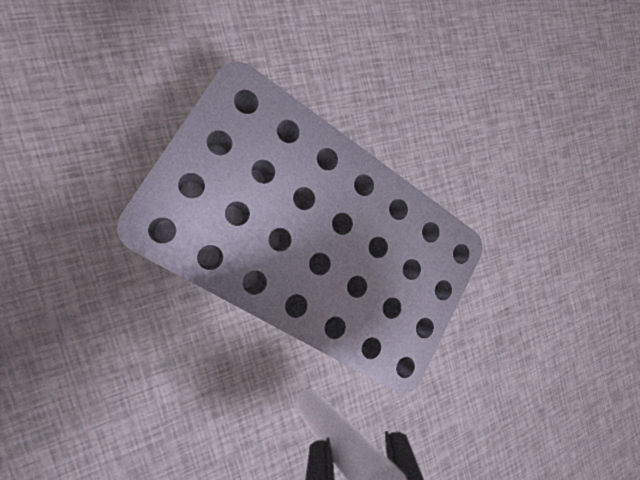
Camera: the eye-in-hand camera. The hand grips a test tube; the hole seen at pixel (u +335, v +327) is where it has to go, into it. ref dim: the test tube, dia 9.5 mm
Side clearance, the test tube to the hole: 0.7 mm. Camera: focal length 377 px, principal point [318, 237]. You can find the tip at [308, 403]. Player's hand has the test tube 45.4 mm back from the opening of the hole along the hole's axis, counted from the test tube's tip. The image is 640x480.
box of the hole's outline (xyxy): [324, 316, 345, 339]
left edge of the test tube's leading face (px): [296, 404]
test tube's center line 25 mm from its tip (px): [332, 430]
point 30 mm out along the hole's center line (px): [361, 344]
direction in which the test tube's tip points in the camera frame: [-0.29, 0.12, 0.95]
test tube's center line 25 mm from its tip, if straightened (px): [334, 439]
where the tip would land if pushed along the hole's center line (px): [280, 362]
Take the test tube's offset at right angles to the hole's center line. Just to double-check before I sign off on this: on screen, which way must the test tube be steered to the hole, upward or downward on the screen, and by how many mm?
Upward, 13.9 mm
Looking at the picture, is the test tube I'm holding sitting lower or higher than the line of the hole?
lower
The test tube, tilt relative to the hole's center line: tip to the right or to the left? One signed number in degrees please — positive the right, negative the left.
1
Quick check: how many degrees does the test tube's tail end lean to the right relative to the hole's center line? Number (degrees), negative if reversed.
-1
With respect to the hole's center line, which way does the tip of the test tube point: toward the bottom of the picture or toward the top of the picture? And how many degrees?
down, 6°
